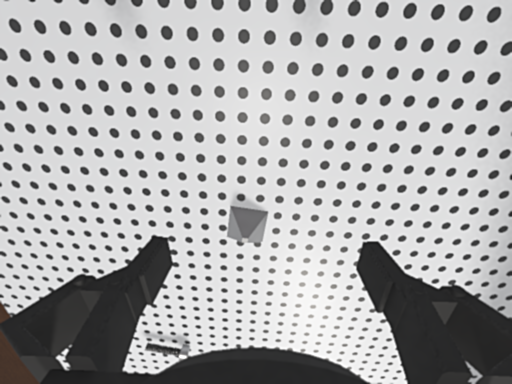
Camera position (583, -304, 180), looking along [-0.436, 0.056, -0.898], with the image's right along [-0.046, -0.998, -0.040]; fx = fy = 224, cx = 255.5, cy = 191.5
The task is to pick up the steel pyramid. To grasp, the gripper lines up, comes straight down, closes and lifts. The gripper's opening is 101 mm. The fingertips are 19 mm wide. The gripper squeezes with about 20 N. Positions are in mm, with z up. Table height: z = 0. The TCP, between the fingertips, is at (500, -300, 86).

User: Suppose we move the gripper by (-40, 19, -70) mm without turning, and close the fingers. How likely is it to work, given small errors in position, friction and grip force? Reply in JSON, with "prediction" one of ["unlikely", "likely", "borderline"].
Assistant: {"prediction": "borderline"}

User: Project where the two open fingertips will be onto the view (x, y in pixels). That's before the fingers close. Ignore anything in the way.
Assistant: (188, 233) and (300, 235)
